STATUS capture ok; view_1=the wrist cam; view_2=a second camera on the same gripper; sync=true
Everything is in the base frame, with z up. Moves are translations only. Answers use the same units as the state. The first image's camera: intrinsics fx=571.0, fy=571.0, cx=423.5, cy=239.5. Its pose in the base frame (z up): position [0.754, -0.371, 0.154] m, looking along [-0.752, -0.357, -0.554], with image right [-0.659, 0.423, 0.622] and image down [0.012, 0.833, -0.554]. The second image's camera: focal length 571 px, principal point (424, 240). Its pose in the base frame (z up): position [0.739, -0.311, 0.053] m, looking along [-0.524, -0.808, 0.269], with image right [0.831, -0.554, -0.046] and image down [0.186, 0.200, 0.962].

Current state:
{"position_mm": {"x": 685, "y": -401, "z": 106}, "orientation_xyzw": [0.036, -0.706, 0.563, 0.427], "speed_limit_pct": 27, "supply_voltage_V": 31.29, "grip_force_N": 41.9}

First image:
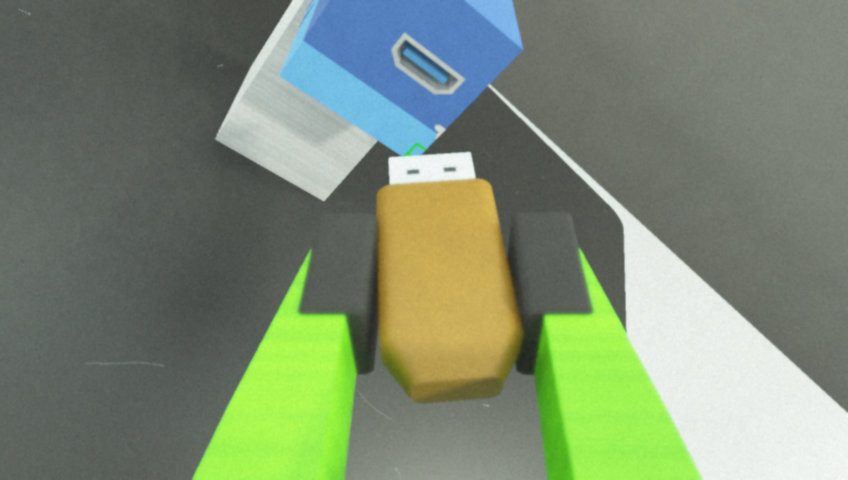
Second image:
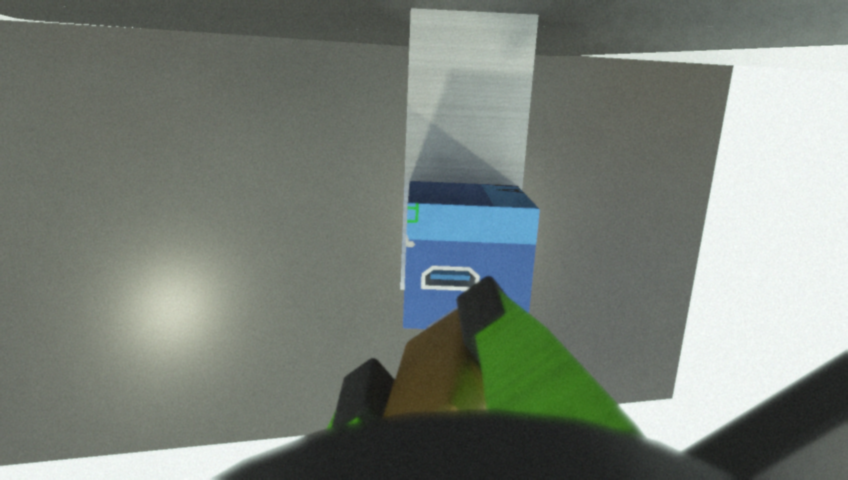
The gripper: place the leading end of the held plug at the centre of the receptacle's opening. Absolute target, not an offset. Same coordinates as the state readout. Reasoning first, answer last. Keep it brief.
Now at {"x": 685, "y": -401, "z": 106}
Move by {"x": -16, "y": -27, "z": 0}
x: 685 - 16 = 669
y: -401 - 27 = -428
z: 106 + 0 = 106
=> {"x": 669, "y": -428, "z": 106}
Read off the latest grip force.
41.9 N
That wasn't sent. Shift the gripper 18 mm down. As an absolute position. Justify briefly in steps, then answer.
Now at {"x": 685, "y": -401, "z": 106}
Move by {"x": 0, "y": 0, "z": -18}
x: 685 + 0 = 685
y: -401 + 0 = -401
z: 106 - 18 = 88
=> {"x": 685, "y": -401, "z": 88}
